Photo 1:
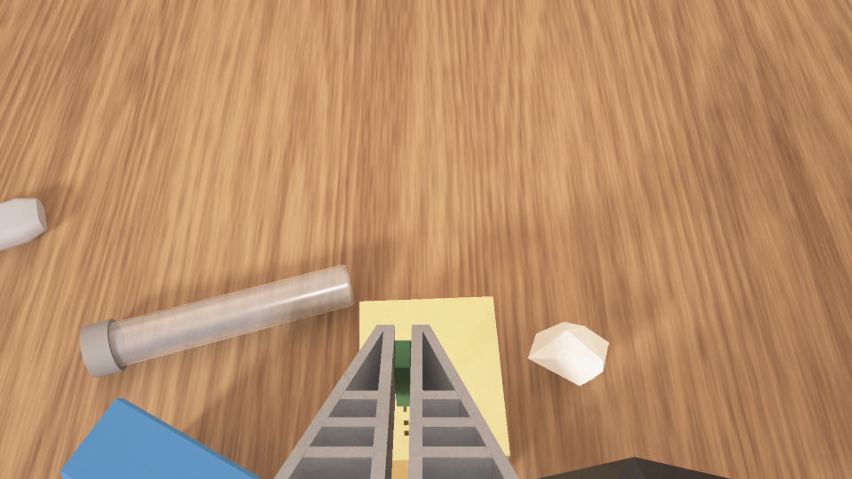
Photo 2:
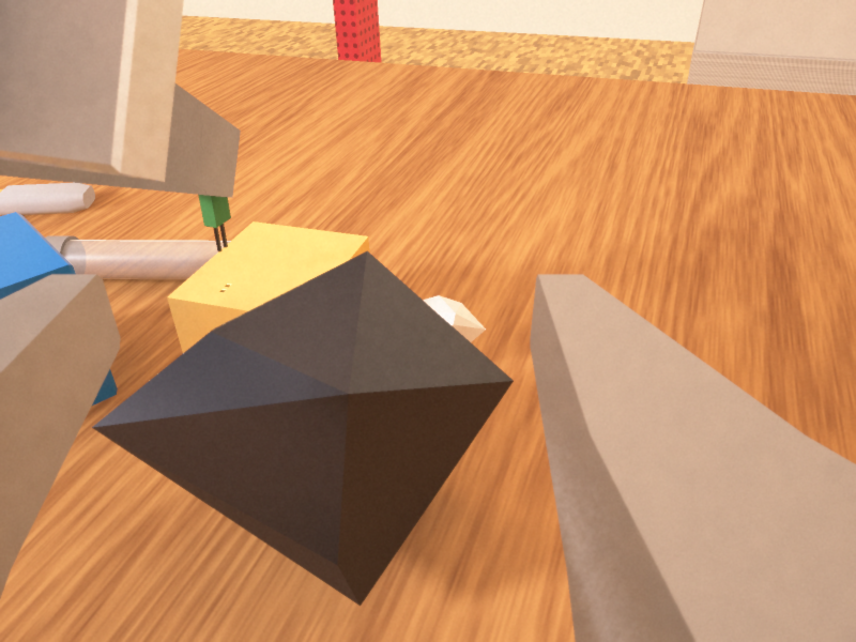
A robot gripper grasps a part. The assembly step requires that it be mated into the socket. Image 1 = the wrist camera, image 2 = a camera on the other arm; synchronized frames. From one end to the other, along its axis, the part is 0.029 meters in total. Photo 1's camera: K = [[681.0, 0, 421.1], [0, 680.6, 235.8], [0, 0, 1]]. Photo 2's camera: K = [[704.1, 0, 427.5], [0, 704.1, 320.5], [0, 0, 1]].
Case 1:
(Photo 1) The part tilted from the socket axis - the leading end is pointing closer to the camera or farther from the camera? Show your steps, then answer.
Leading end at (405, 405)
20 mm back along its center line: (403, 371)
If it were straight, that would be at (403, 376)
The difference has a component of 4.4 px farther from the camera
At about 4.49 px/mm, that's 4.4 / 4.49 = 1.0 mm
Its tail end leans asin(1.0 / 20) = 3° that way, so its leading end points closer to the camera
Answer: Closer
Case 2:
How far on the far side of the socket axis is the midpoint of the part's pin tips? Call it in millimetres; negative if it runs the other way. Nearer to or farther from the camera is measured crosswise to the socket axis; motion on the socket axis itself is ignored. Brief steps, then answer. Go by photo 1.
Photo 1: leading end at (405, 405), socket at (406, 427)
Photo 2: leading end at (222, 249), socket at (225, 287)
Let g be the gap along the axis, d the offset away from photo 1's camera, and s the offset to the right in photo 1
s ≈ 0.0 mm
In photo 1 it looks 5.1 mm out along the axis: 0.27 g + 0.96 d = 5.1
In photo 2 it looks 9.5 mm out along the axis: 0.87 g + 0.41 d - 0.29 s = 9.5
Solving: g = 9.7 mm, d = 2.6 mm
Answer: 2.6
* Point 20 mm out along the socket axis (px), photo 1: (404, 402)
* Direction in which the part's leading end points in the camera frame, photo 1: [0.00, 0.56, 0.83]
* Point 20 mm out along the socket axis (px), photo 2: (208, 216)
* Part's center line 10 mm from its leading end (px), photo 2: (216, 211)
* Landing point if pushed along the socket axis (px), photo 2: (230, 282)
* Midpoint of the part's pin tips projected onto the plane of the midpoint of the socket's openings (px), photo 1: (405, 417)
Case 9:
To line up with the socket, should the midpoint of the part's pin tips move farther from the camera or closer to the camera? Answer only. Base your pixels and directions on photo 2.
Closer
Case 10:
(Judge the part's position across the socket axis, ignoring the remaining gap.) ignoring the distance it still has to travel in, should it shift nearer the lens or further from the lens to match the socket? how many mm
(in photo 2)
nearer the lens, 2.1 mm
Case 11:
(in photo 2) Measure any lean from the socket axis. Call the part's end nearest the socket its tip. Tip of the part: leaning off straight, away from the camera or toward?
Toward
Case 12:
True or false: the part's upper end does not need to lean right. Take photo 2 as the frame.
true
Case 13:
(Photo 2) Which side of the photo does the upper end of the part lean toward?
The right.
